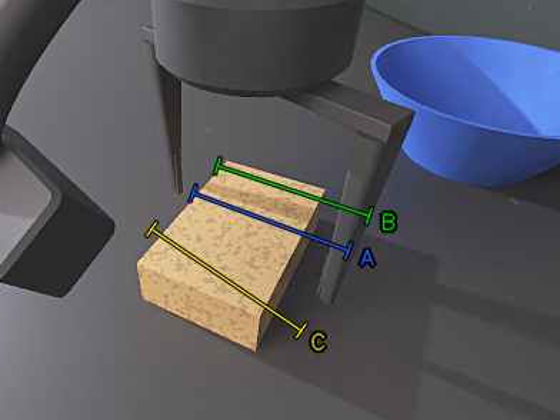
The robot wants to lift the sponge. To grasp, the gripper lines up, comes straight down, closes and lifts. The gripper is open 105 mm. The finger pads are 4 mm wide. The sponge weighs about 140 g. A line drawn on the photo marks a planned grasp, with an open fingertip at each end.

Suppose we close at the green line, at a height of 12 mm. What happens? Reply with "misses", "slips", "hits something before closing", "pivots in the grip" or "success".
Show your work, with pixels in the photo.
Open fingertips: (217, 165) and (369, 216)
Way in: clear.
Between the pads: nothing. They close 6 mm to the side of it.
Answer: misses
